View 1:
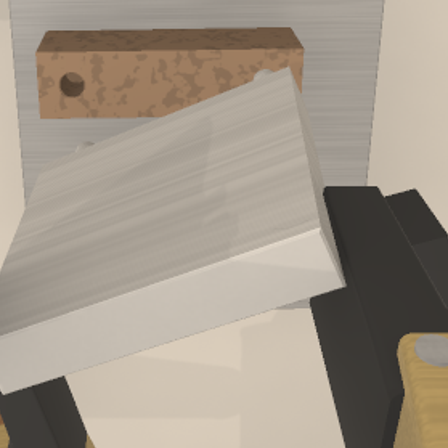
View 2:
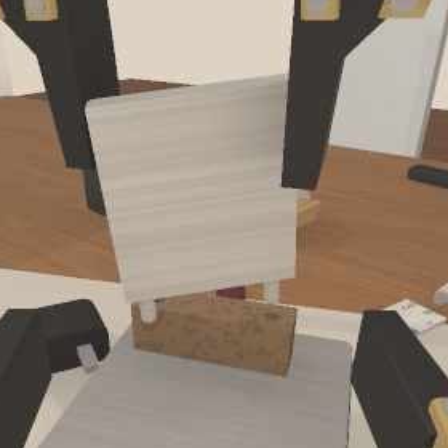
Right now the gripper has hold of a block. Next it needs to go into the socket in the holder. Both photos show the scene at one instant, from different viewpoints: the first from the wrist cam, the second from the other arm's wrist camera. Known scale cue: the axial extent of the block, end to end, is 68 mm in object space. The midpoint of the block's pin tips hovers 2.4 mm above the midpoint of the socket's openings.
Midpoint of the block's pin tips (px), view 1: [173, 116]
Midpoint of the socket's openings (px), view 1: [169, 84]
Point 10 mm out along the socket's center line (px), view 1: [170, 99]
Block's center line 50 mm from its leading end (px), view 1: [157, 247]
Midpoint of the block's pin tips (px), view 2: [211, 310]
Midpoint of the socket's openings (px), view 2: [213, 306]
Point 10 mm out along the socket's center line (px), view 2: [213, 280]
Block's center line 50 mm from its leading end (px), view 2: [197, 160]
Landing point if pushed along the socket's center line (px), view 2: [211, 316]
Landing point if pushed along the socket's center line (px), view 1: [173, 112]
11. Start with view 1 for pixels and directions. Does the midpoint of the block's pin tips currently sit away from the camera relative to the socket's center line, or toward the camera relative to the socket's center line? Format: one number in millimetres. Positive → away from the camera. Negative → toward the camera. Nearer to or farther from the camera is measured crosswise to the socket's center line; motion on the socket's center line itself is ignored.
6.2
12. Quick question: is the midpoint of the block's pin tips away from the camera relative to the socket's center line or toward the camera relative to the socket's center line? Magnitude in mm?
Away, 6.2 mm
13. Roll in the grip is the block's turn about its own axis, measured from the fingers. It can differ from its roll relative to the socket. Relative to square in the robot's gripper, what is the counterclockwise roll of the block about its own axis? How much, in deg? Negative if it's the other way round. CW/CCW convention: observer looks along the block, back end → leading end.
25.3
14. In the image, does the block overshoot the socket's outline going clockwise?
No.
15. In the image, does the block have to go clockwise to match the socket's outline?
Yes.
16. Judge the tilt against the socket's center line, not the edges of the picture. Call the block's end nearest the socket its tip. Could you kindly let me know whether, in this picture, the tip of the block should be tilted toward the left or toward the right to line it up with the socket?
The tip should be tilted toward the left.
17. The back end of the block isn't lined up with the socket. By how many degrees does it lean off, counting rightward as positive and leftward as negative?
-4.2°
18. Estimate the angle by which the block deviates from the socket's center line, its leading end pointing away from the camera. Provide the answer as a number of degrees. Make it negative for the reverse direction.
-4.7
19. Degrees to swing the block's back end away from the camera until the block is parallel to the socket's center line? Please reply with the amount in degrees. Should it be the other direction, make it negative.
-4.7
